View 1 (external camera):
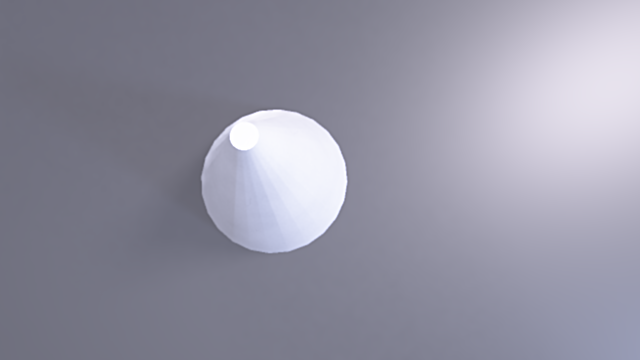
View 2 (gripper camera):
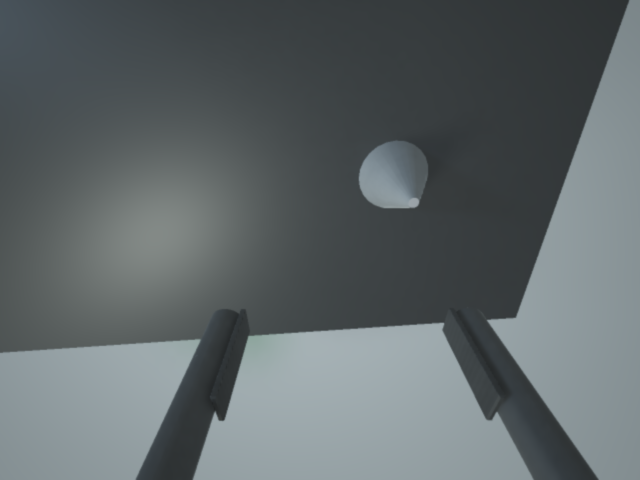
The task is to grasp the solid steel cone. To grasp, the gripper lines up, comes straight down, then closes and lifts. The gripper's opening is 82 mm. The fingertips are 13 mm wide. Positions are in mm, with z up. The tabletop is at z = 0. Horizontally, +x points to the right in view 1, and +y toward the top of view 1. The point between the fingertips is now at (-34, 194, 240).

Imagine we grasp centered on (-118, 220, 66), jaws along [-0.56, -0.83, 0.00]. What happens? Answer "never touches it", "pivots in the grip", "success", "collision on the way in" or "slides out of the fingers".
slides out of the fingers
